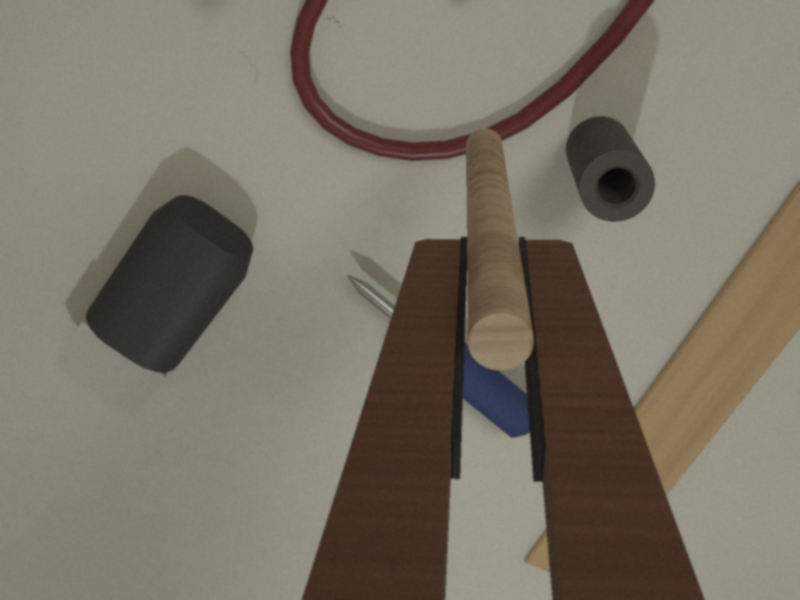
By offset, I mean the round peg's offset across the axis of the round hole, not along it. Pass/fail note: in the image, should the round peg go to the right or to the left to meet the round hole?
To the right

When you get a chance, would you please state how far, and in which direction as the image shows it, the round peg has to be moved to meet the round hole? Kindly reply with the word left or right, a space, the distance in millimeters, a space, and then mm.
right 20.8 mm

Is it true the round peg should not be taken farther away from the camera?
No

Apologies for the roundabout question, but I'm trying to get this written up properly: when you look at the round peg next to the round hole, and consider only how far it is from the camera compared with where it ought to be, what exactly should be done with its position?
Move it farther from the camera

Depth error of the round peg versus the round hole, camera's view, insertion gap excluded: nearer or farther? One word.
nearer
